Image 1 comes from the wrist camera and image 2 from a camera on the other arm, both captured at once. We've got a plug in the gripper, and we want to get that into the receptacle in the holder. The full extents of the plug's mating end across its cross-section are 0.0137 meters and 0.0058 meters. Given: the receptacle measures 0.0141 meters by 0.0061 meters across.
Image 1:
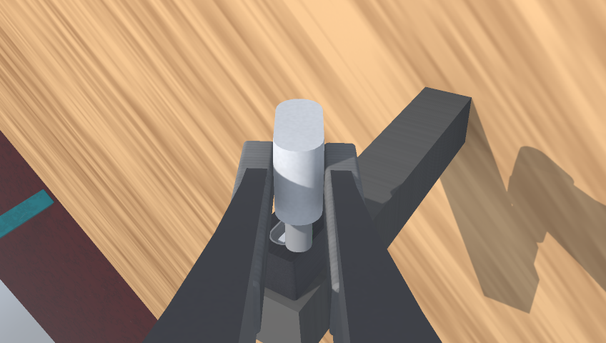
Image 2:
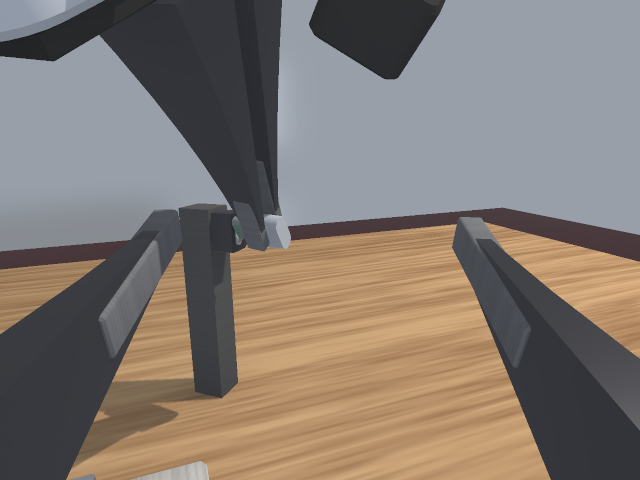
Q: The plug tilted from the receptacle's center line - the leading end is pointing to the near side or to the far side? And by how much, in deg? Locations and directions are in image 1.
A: 1° to the far side

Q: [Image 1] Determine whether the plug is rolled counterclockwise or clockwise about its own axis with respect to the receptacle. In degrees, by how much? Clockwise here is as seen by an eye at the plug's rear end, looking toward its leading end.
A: 33° counterclockwise

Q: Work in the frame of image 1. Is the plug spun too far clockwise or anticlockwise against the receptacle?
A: anticlockwise

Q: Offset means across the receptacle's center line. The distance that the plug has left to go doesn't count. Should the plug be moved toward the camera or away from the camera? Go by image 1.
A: away from the camera

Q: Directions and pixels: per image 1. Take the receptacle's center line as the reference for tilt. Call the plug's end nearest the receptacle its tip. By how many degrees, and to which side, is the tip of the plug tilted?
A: 3° to the left

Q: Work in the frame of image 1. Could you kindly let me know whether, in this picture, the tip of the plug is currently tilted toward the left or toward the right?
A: The tip is tilted toward the left.

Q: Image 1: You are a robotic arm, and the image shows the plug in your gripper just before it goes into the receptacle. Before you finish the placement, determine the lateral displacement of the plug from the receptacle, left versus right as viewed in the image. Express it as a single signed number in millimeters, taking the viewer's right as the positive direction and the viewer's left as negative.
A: +0.9 mm

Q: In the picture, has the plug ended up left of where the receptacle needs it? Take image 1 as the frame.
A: No
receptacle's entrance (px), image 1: (294, 223)
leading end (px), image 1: (298, 231)
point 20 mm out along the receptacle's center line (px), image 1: (288, 152)
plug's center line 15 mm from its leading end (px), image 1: (298, 177)
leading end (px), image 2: (237, 227)
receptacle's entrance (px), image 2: (238, 231)
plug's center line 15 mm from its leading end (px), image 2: (261, 230)
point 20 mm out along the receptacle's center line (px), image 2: (271, 234)
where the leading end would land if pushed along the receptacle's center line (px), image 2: (234, 227)
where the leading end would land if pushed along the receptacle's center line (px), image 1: (299, 236)
